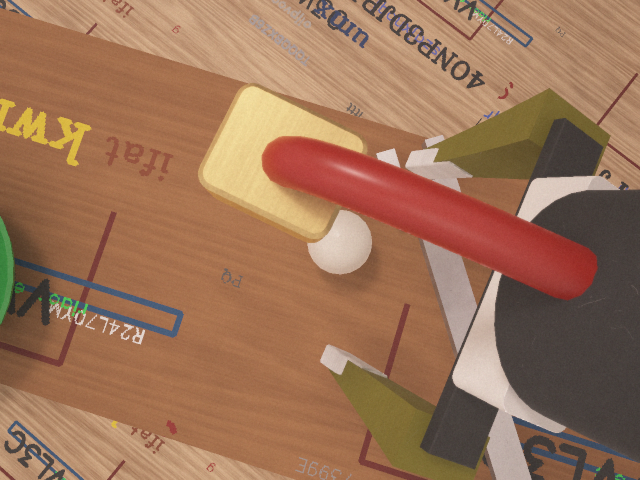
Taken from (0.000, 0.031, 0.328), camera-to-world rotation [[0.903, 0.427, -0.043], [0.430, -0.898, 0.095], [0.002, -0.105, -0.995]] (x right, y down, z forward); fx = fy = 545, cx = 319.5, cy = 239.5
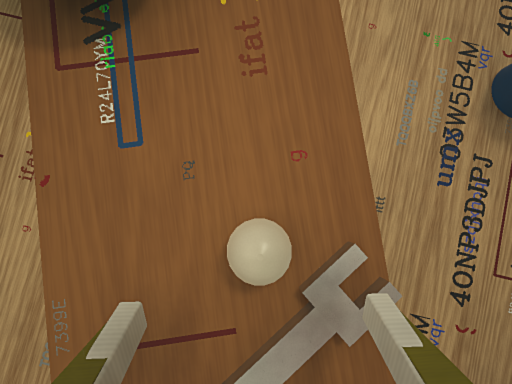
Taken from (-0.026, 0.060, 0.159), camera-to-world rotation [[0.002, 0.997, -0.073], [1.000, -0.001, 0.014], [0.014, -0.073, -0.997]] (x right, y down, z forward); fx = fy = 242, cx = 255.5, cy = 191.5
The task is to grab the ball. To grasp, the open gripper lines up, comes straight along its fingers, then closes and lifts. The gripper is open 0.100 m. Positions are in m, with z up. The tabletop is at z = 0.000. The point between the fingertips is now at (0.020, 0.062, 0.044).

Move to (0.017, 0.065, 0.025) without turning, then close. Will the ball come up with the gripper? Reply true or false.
false

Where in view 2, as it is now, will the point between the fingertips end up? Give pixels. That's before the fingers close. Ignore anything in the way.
(260, 291)

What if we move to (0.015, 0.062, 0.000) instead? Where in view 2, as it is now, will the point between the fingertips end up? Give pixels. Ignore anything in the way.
(254, 274)
